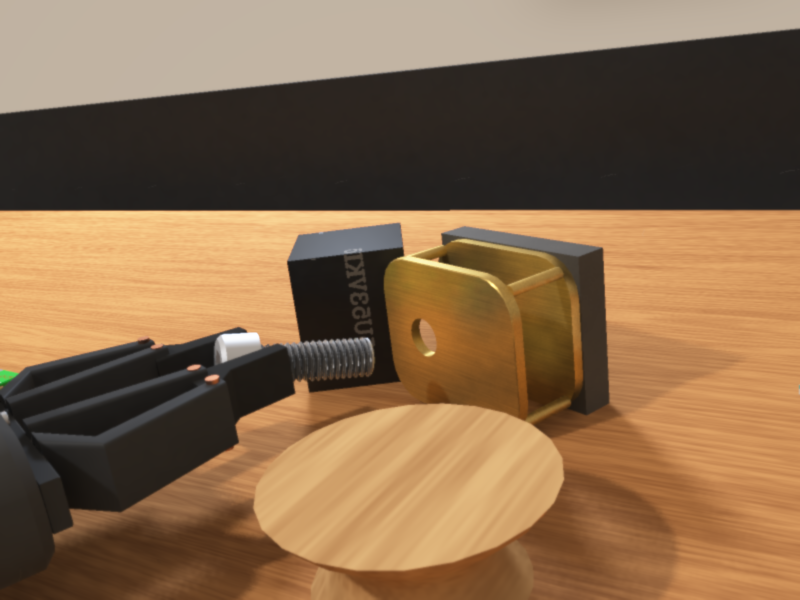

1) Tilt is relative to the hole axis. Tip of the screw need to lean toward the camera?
No
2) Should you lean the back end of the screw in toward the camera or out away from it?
toward
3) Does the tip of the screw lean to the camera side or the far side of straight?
It leans to the camera side, by 10°.
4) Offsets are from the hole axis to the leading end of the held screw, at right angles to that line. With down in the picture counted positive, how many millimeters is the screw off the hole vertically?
-0.9 mm
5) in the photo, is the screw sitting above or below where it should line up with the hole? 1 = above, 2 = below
1
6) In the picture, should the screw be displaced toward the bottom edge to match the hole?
Yes
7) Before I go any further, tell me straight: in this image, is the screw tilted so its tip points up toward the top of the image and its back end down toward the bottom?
No
